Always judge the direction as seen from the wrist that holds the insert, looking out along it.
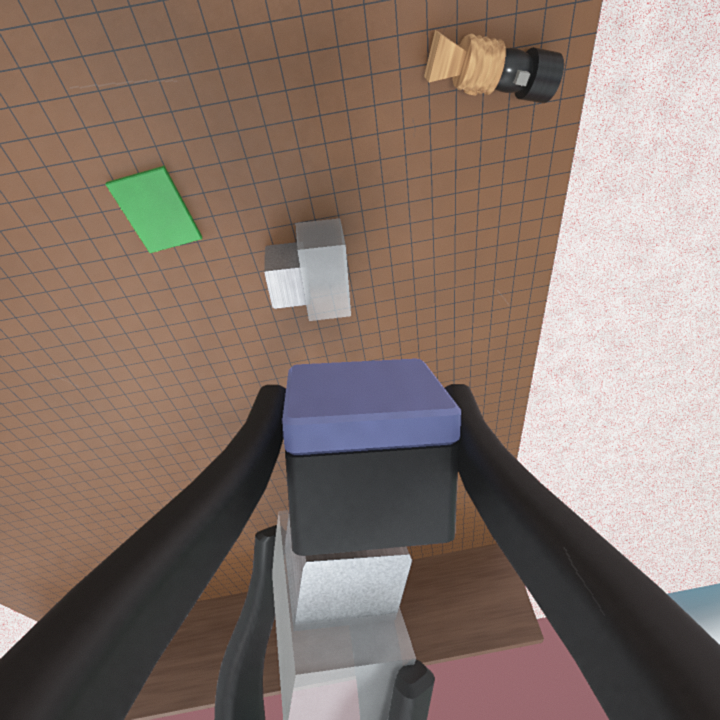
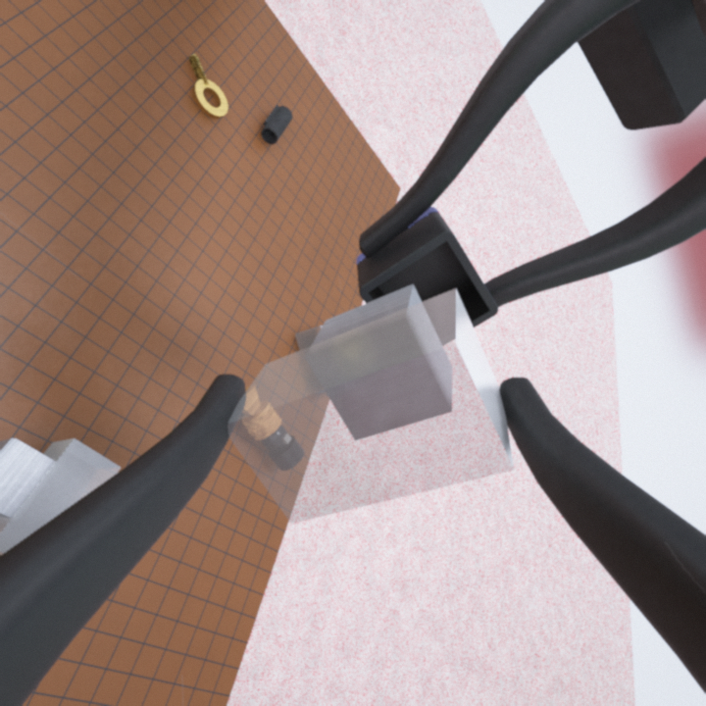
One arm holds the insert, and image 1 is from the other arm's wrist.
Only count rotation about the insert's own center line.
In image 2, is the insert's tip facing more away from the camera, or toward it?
away
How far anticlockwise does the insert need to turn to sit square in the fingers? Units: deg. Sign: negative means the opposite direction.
-27
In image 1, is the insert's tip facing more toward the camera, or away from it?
toward
